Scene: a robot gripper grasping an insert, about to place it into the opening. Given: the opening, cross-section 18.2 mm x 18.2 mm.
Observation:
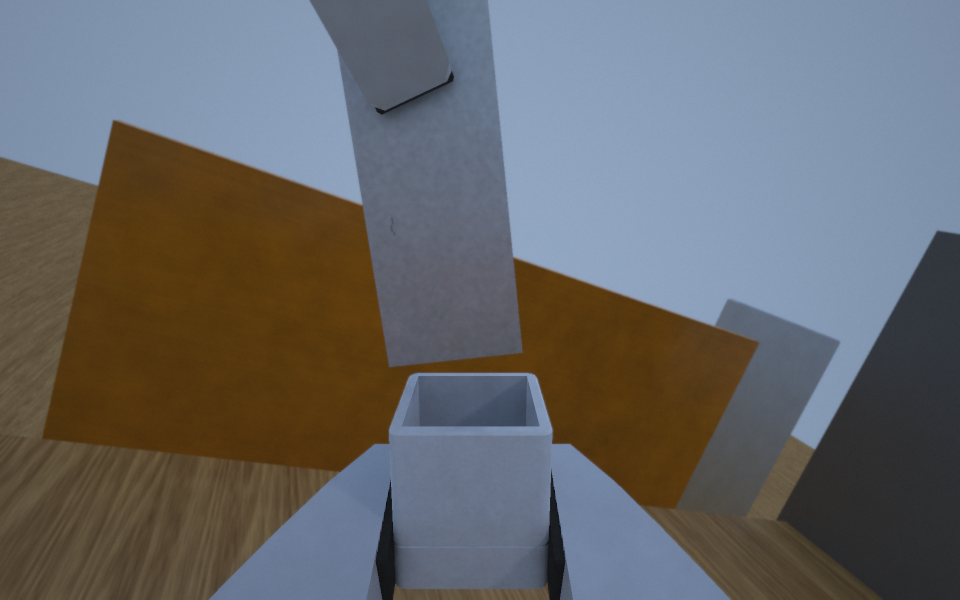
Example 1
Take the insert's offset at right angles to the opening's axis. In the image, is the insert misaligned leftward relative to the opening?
Yes
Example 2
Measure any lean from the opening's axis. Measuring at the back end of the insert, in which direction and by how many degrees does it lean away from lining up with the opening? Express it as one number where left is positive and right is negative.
+6°
